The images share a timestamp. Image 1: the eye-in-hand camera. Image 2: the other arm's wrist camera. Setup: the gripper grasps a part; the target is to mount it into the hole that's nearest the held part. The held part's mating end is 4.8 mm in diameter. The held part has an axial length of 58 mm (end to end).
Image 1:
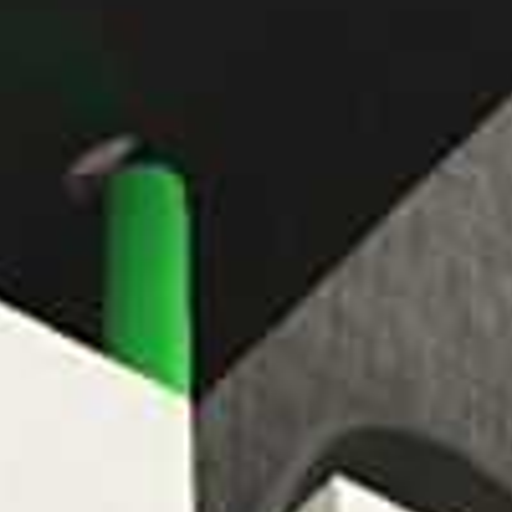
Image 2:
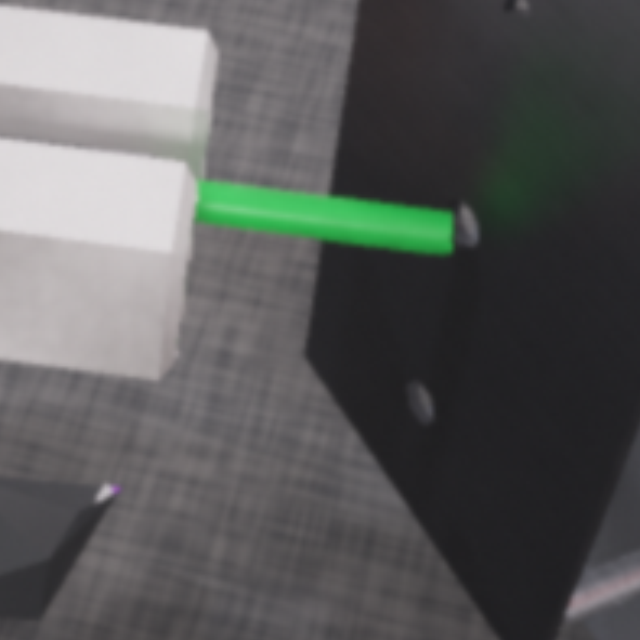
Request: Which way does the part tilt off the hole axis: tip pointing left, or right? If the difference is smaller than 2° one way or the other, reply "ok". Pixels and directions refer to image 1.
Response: Right
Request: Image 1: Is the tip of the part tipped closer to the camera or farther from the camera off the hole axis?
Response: Farther
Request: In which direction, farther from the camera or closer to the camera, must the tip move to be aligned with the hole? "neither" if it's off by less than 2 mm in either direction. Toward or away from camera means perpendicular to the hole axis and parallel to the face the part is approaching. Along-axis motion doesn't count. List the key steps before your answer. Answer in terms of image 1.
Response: Image 1: tip at [146, 193], hole at [108, 169]
Image 2: tip at [450, 234], hole at [462, 225]
Let g be the gap along the axis, d the offset away from image 1's camera, and s the offset to the right in image 1
s ≈ 1.3 mm
In image 1 it looks 2.5 mm out along the axis: 0.88 g + 0.48 d = 2.5
In image 2 it looks 0.5 mm across the axis (down is positive): 1.0 d - 0.02 s = 0.5
Solving: g = 2.6 mm, d = 0.5 mm
Answer: neither
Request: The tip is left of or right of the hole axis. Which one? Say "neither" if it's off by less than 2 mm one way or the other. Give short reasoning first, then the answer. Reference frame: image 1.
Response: Tip at [146, 193], hole at [108, 169]
Gap along the axis ≈ 2.5 mm
Pushed straight in, it lands at [129, 162]
Its miss has a component of 20.9 px right
Scale that way ≈ 15.97 px/mm
Offset = 20.9 / 15.97 = 1.3 mm
Answer: neither
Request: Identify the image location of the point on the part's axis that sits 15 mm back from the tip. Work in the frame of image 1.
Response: [146, 354]
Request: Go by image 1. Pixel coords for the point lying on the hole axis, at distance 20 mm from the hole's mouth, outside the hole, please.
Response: [254, 431]
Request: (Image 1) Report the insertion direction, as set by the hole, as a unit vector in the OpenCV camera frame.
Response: [-0.43, -0.80, 0.42]
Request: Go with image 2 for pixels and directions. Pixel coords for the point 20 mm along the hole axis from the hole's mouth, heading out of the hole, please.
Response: [309, 277]
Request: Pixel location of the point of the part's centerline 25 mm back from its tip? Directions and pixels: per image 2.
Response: [231, 205]
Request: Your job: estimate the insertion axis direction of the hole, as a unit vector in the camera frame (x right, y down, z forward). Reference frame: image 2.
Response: [0.91, -0.29, 0.31]
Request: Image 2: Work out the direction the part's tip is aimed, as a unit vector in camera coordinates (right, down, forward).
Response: [0.99, 0.13, -0.06]
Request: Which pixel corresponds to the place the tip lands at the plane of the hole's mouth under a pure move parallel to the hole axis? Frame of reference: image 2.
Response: [469, 227]
